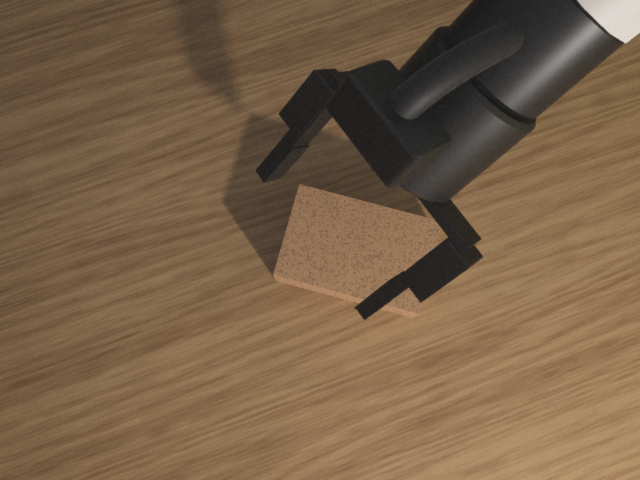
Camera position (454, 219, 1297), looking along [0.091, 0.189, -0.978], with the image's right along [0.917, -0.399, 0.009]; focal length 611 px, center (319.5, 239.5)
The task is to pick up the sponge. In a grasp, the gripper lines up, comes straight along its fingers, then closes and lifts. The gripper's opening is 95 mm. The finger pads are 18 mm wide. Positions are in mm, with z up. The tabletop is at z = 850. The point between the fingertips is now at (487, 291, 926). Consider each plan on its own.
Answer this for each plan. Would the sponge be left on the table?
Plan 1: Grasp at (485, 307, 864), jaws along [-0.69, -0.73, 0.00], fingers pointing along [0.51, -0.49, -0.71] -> No.
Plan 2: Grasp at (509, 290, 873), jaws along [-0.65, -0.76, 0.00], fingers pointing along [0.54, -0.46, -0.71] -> No.
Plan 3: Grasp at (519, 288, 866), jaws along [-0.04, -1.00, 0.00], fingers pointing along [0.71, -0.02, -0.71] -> Yes.
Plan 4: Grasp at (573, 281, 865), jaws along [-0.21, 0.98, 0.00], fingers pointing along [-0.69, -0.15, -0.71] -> Yes.
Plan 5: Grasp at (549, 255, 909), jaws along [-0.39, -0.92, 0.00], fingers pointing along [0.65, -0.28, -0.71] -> Yes.
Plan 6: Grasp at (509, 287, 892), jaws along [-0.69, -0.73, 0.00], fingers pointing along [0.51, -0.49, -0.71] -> Yes.
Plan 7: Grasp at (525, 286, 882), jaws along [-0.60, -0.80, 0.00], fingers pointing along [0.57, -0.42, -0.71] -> No.
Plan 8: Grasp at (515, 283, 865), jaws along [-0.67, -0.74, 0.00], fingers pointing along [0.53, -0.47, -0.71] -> No.
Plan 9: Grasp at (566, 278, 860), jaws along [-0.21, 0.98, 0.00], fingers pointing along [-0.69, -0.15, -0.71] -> Yes.
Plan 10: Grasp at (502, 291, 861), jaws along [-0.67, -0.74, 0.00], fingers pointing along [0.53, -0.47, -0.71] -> No.
